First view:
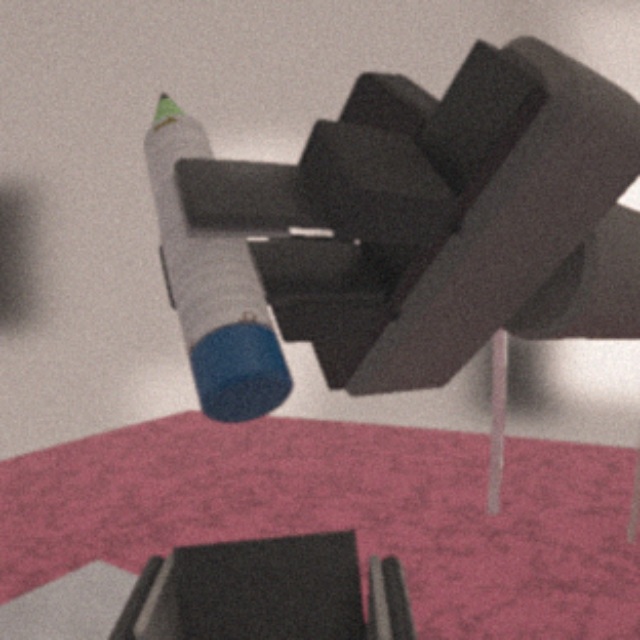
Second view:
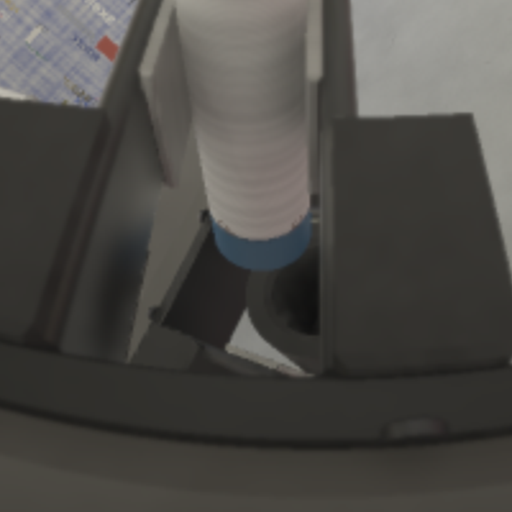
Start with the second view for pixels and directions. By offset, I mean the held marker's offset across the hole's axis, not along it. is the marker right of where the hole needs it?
no
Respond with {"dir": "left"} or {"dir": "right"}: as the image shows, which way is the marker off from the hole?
{"dir": "left"}
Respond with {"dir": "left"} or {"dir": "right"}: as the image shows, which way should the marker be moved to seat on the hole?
{"dir": "right"}
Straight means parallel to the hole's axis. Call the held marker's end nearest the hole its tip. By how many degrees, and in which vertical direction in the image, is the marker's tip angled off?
6° down
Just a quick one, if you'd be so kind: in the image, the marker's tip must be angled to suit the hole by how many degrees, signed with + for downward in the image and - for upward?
-6°
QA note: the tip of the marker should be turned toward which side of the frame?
Right
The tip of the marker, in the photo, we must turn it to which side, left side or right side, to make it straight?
right
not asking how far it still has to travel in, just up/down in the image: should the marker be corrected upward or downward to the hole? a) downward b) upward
a
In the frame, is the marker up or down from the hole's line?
It's up from the line in the frame.
